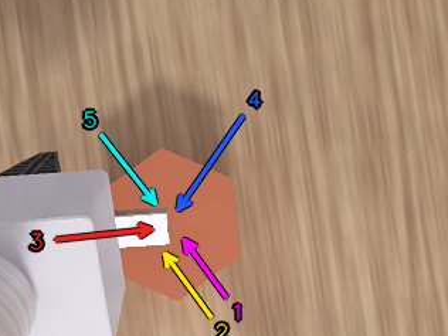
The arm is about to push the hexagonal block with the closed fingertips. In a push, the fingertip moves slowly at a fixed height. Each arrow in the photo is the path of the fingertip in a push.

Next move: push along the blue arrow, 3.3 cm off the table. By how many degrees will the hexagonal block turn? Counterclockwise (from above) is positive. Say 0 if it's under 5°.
0
